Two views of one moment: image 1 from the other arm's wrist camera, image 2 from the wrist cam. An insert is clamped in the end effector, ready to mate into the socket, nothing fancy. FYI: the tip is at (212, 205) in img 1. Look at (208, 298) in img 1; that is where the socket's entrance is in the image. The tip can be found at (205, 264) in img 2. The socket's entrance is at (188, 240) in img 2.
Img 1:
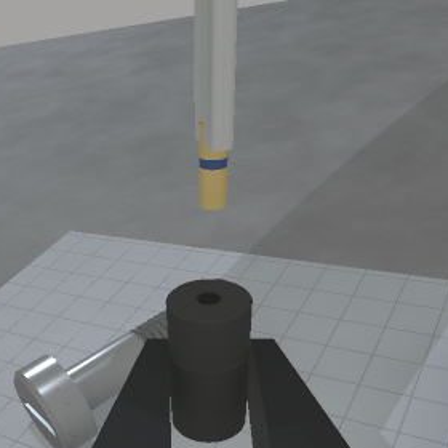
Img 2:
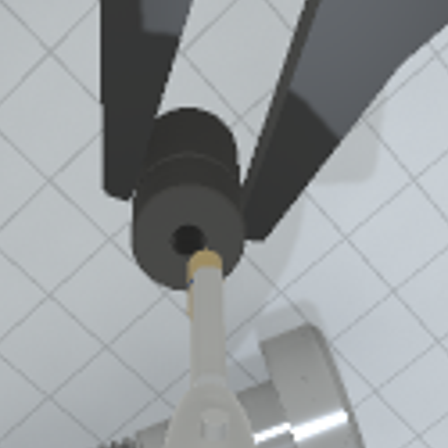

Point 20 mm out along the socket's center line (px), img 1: (209, 197)
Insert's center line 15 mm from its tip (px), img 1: (213, 104)
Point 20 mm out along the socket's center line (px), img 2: (189, 305)
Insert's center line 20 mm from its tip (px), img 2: (207, 342)
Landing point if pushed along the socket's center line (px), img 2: (202, 197)
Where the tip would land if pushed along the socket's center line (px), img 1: (212, 317)
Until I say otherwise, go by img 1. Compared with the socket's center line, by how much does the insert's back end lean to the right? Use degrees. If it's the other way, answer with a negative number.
0
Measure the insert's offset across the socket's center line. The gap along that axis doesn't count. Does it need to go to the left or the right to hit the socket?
left
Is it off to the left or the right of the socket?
right
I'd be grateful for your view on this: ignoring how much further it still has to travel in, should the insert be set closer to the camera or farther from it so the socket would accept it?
farther
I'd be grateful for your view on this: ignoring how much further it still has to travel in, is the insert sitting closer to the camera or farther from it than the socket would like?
closer
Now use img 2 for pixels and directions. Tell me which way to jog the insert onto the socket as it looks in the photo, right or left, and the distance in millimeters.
Left, 2.3 millimeters
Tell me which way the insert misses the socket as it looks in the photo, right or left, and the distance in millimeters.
Right, 2.3 millimeters
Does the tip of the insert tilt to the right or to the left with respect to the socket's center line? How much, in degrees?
0°
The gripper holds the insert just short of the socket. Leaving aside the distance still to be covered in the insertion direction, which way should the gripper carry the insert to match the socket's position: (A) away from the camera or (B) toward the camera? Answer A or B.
A
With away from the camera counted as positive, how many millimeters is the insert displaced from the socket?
-6.7 mm
